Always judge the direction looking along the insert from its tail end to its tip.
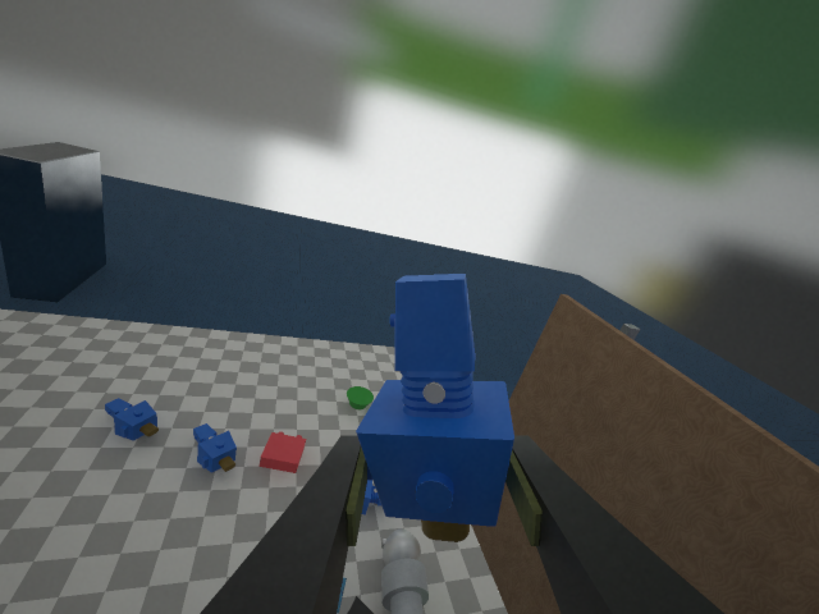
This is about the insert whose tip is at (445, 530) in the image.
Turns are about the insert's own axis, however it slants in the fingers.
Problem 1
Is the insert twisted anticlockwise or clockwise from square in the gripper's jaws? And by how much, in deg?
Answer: 11° clockwise

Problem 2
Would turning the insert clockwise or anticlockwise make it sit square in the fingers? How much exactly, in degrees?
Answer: 11° anticlockwise
